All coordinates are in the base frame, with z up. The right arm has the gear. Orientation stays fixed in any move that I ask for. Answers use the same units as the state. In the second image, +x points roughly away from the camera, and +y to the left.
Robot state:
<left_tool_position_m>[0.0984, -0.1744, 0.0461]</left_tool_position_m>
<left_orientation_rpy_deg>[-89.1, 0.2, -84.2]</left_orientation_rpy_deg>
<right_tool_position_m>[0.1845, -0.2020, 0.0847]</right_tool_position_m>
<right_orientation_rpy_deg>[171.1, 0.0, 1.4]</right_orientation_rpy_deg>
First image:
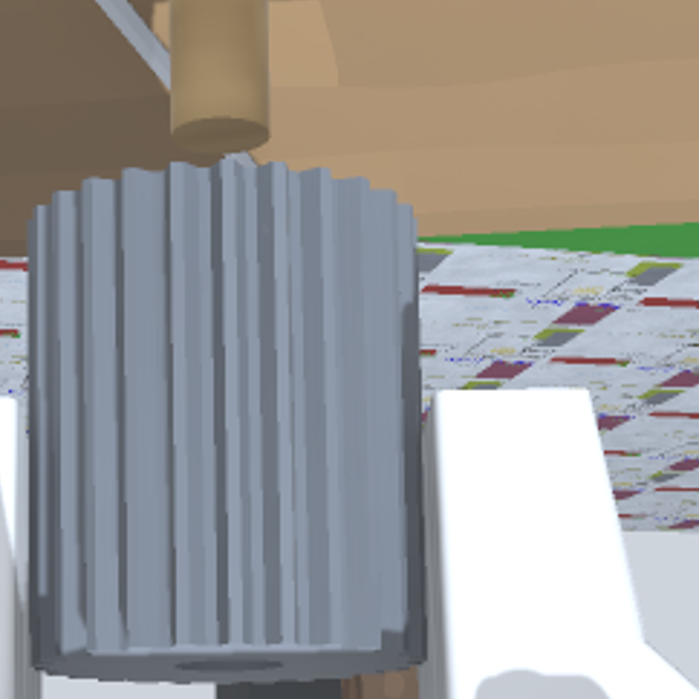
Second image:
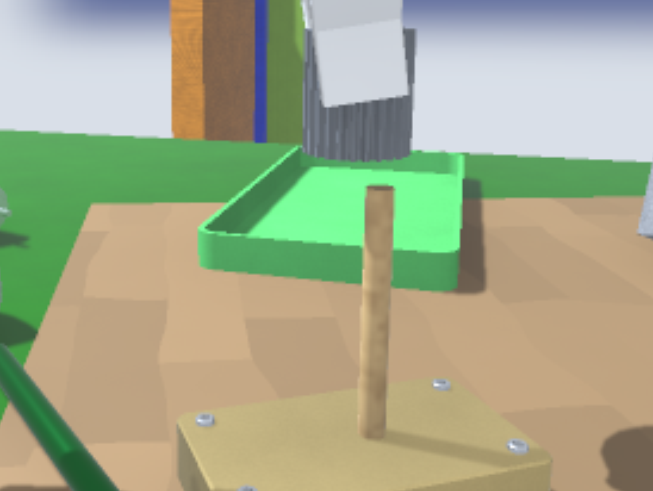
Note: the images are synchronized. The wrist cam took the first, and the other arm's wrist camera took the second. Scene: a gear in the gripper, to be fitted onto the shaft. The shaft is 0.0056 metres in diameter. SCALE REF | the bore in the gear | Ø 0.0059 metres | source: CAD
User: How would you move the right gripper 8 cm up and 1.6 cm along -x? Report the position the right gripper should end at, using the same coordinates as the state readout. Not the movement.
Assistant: [0.1685, -0.2020, 0.1647]
